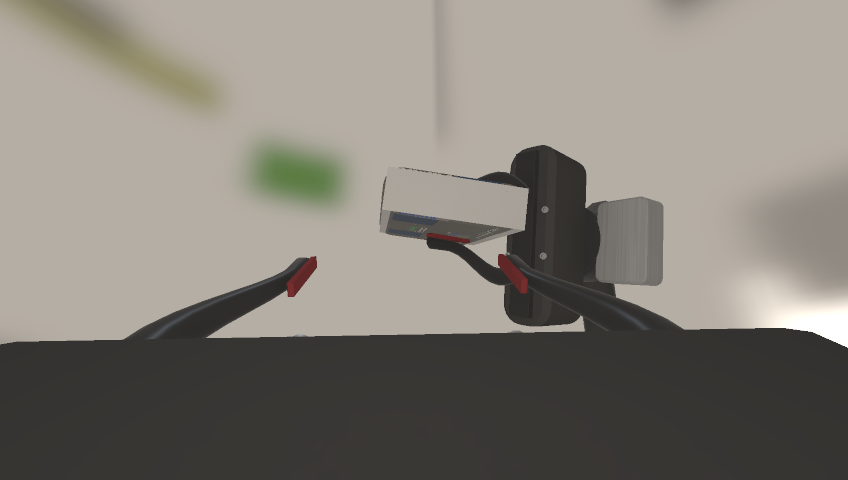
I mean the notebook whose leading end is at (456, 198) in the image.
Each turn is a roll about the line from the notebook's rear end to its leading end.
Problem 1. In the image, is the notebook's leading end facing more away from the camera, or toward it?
toward
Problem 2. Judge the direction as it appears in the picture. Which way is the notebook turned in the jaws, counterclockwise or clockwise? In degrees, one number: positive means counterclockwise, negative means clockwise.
-3
